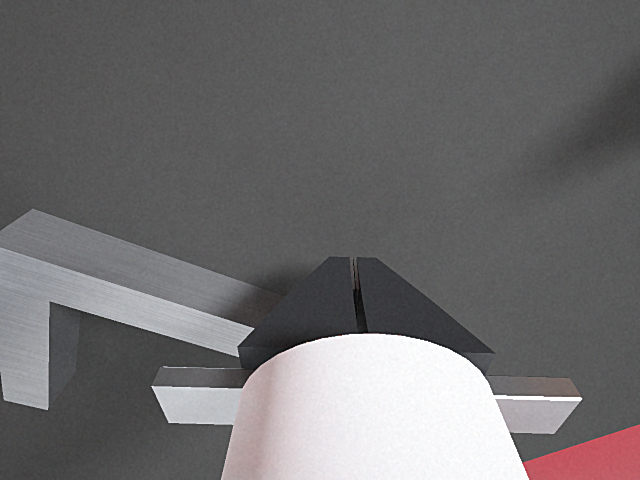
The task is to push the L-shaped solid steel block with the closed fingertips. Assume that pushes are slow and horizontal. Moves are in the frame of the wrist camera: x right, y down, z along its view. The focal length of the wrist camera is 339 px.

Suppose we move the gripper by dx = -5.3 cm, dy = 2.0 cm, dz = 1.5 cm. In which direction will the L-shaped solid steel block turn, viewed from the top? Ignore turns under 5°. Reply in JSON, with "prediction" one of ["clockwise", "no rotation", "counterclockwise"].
{"prediction": "clockwise"}

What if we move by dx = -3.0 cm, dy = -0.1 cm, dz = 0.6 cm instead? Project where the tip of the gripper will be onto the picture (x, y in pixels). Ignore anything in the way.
(269, 271)

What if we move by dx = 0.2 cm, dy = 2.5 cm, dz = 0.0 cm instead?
(356, 342)

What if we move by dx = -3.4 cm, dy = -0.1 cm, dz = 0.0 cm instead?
(256, 273)

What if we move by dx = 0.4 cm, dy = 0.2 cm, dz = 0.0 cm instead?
(361, 279)
